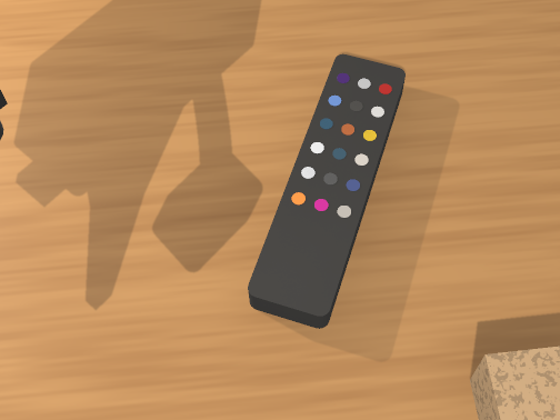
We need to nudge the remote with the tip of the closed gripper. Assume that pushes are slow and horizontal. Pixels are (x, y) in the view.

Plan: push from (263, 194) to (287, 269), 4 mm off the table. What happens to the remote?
It slides, and turns counterclockwise by about 10° (seen from above).

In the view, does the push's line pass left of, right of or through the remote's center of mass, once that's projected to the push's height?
Left of it

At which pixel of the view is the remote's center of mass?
(332, 180)
